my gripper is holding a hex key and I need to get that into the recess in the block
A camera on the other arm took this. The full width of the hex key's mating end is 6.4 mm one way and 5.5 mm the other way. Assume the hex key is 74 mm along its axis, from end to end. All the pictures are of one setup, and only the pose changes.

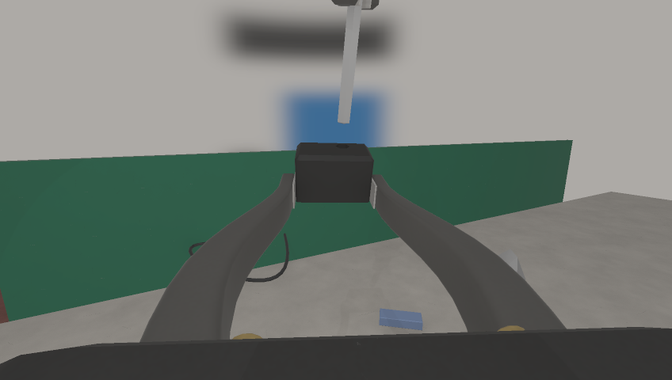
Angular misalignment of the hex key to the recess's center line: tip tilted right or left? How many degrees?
left, 2 degrees
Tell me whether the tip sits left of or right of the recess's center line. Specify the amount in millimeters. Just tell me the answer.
0 mm
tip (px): (343, 122)
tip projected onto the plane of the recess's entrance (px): (342, 144)

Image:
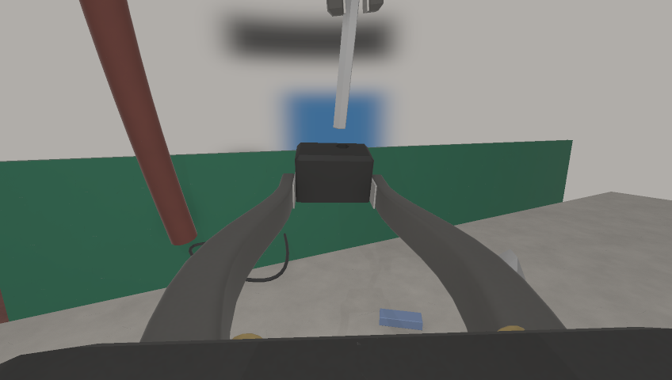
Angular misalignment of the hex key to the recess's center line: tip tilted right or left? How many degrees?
left, 3 degrees
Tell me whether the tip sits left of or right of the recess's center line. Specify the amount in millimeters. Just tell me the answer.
left, 2 mm
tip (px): (339, 127)
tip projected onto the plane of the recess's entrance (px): (338, 145)
